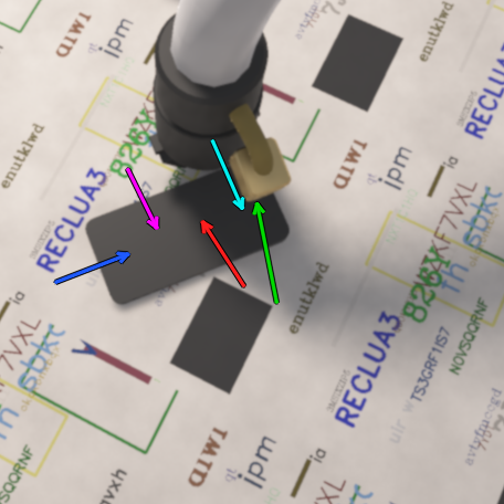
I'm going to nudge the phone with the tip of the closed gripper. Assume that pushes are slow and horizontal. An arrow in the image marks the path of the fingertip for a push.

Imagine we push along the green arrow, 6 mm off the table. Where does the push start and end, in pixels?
From (276, 302) to (257, 203)

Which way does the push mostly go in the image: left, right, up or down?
up

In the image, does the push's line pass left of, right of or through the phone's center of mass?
Right of it

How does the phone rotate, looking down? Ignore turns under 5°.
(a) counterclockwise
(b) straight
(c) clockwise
a
